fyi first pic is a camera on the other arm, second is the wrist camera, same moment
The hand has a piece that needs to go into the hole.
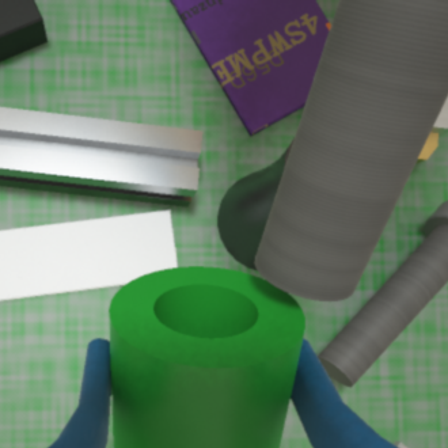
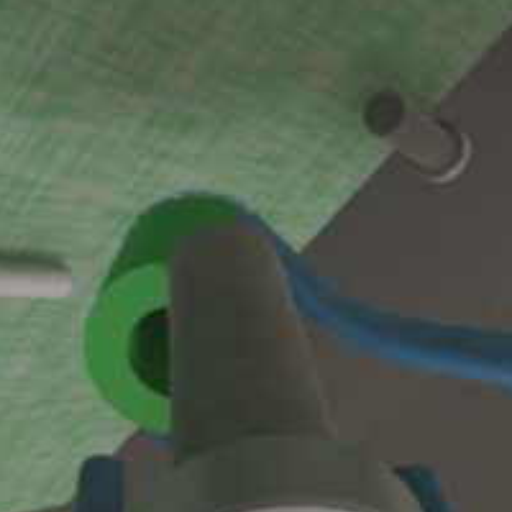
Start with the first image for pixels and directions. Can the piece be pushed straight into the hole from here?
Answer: Not yet. Swing the piece's tail end 9.1 degrees left, pivoting on its tip. Shift the piece 13.4 mm left and 7.8 mm to the near side. Then push it straight in.

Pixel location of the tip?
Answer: (304, 272)

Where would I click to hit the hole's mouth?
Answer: (205, 309)

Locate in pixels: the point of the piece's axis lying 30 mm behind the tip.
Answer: (392, 50)

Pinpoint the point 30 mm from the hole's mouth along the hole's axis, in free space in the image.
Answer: (224, 86)

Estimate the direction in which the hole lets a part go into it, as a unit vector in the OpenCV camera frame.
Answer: [0.00, 0.84, 0.54]

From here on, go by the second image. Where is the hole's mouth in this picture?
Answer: (178, 353)

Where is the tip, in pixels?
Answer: (224, 275)

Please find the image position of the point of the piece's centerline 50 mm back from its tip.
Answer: (257, 471)

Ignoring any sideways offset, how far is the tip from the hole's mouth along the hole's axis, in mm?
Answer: 3.9 mm

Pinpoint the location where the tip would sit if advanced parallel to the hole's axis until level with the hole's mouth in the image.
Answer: (226, 264)

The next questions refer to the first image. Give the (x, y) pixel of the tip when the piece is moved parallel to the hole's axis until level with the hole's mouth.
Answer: (299, 295)

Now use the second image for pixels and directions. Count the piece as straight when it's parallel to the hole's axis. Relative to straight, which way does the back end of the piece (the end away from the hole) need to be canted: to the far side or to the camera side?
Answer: Far side

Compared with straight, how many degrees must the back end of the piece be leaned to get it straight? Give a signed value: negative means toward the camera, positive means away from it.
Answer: +5.5°

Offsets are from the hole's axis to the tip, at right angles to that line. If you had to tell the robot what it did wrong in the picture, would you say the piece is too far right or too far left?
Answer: I'd say it's too far right.

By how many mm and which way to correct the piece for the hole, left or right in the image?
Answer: 3.5 mm left
